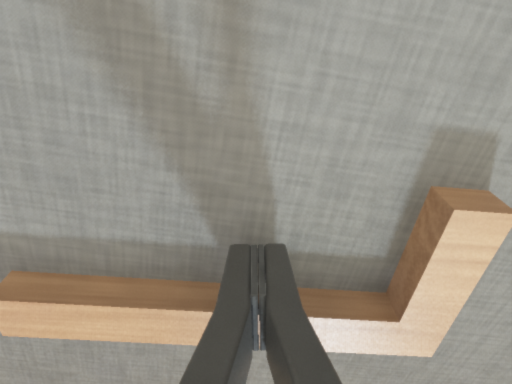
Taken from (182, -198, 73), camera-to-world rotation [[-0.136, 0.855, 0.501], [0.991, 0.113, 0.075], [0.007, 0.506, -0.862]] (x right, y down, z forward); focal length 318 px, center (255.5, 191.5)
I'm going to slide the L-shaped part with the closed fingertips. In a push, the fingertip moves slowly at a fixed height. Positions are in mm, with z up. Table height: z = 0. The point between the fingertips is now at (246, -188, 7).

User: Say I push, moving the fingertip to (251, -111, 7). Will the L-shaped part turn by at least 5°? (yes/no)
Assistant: yes

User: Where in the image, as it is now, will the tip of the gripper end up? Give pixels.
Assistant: (503, 308)

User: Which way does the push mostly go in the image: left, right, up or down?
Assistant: right

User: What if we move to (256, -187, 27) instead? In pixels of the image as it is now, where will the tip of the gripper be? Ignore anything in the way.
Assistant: (258, 363)

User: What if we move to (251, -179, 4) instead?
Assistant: (285, 279)

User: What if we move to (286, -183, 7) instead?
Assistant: (256, 357)
